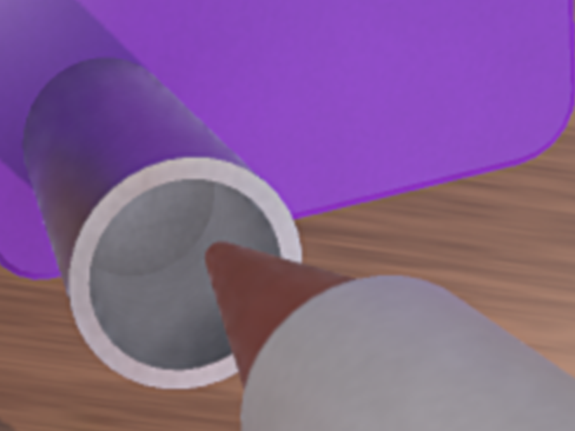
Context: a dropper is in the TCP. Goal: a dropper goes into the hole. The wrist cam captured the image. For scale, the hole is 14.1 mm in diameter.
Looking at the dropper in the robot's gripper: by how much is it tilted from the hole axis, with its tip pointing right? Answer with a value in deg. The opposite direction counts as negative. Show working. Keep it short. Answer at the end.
Tip at [220, 257]
30 mm back along its center line: [376, 412]
If it were straight, that would be at [335, 413]
The difference has a component of 41.7 px right
At about 21.3 px/mm, that's 41.7 / 21.3 = 2.0 mm
Its tail end leans asin(2.0 / 30) = 4° that way, so its tip points left
So: -4

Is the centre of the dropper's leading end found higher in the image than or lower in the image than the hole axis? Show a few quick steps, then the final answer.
Tip at [220, 257], hole at [185, 277]
Gap along the axis ≈ 11.0 mm
Pushed straight in, it lands at [192, 219]
Its miss has a component of 58.0 px up in the image
Scale that way ≈ 13.92 px/mm
Offset = 58.0 / 13.92 = 4.2 mm
So: Higher

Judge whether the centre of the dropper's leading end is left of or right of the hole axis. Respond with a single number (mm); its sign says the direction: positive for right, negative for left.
0.2

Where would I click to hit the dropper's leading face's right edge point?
[236, 256]
